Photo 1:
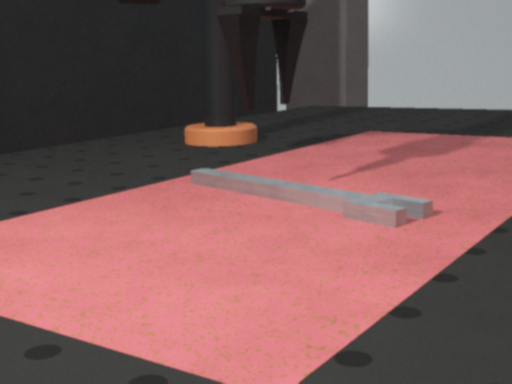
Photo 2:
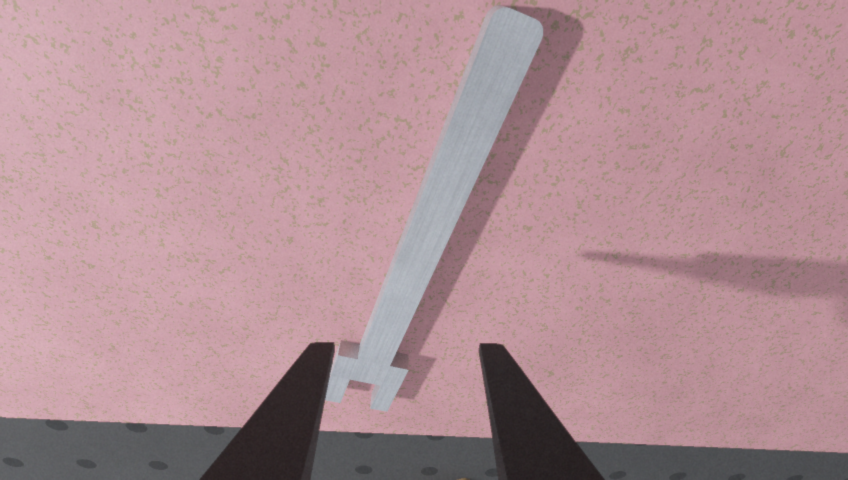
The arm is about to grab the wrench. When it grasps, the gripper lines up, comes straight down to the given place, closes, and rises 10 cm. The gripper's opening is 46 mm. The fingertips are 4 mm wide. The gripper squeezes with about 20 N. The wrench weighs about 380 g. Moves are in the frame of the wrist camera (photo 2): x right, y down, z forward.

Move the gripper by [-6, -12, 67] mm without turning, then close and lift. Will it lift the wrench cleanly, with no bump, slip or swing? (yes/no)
yes
